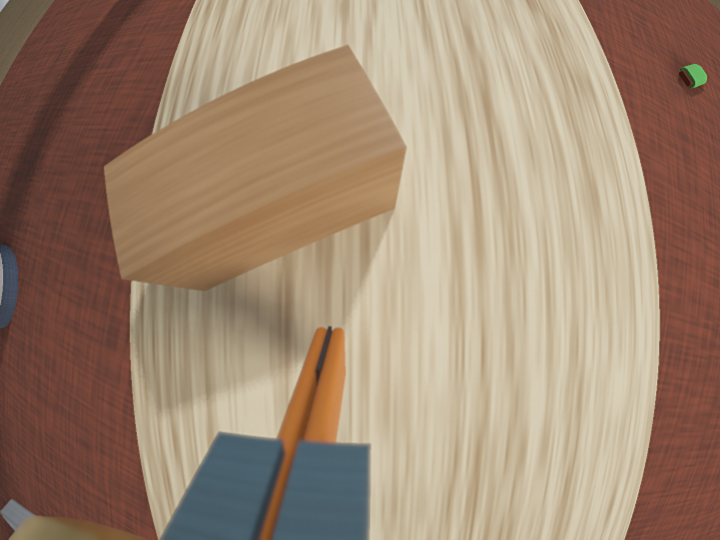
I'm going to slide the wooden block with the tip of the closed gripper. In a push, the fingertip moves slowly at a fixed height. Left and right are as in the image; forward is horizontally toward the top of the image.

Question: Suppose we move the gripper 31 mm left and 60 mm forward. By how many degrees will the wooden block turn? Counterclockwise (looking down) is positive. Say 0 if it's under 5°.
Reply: -18

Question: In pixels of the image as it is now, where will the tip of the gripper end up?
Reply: [261, 209]

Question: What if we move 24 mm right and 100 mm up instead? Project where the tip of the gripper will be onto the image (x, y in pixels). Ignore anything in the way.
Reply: [426, 452]

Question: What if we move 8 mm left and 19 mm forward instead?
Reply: [311, 306]
